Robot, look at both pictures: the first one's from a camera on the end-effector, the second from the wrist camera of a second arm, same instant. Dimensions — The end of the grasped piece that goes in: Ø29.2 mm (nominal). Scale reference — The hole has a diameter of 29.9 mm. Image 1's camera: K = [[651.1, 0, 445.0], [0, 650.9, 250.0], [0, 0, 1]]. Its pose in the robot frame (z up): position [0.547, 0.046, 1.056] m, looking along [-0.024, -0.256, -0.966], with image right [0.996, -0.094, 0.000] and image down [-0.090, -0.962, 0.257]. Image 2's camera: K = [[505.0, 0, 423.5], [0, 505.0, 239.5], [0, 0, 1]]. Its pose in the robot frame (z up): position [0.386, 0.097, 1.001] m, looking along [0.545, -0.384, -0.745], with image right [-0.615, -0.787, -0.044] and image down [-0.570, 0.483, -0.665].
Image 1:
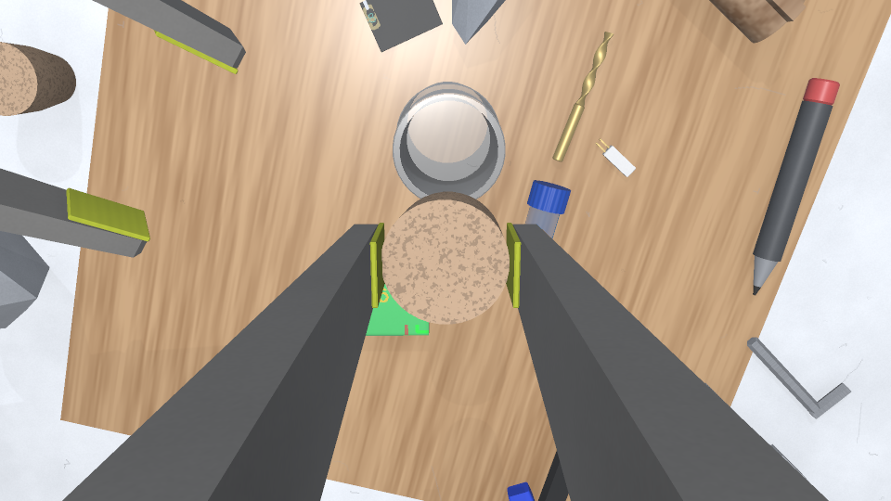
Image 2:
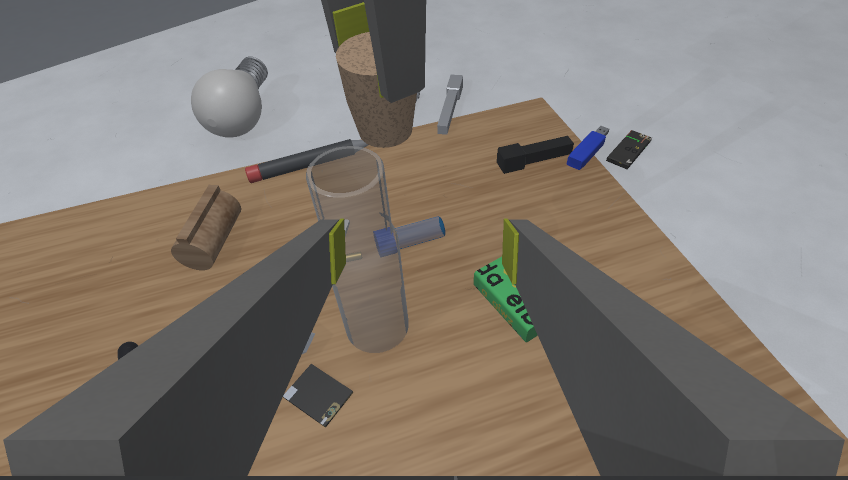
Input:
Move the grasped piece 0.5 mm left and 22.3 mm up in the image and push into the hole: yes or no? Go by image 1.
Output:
No. Tilt the grasped piece's back end 3° right, pivoting on its leading end. Then make that move, and guide it straight in.
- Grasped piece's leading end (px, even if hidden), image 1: [450, 231]
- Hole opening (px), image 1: [448, 151]
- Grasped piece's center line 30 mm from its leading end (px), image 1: [446, 256]
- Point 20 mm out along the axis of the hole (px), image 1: [449, 159]
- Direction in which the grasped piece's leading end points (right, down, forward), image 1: [0.05, -0.24, 0.97]
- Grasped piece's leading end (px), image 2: [385, 130]
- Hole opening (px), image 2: [344, 169]
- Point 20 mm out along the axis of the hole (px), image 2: [337, 132]
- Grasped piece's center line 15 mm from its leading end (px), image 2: [382, 101]
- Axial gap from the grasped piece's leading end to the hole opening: 11.2 mm
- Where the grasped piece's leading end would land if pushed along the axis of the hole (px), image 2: [388, 150]
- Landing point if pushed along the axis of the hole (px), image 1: [450, 223]
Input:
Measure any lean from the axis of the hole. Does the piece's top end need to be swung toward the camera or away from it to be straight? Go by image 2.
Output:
The top end needs to be swung away from the camera.
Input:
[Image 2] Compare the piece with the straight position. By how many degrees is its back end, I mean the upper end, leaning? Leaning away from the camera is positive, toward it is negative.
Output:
-3°
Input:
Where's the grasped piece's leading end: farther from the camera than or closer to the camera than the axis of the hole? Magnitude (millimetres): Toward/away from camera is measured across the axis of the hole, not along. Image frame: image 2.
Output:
Farther, 9.0 mm
